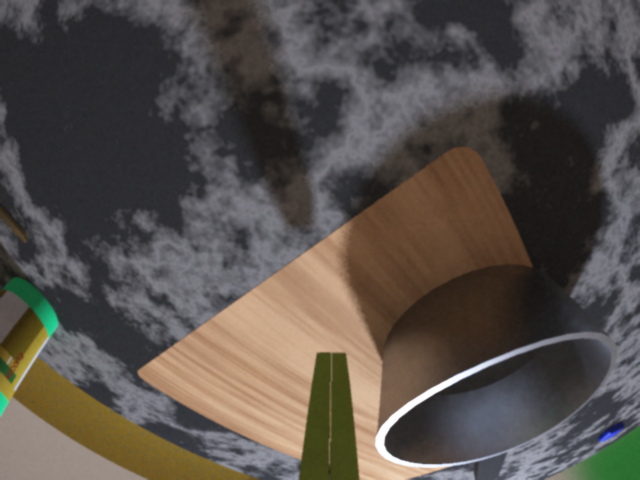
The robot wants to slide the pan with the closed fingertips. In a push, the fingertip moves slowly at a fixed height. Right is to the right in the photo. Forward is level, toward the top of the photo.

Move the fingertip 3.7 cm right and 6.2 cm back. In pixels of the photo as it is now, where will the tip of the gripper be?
[394, 423]

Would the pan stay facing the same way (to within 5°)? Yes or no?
No

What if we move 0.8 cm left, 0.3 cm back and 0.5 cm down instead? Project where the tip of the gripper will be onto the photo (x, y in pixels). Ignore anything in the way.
[312, 356]

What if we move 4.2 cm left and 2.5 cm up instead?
[214, 407]

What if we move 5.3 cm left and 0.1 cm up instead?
[205, 355]
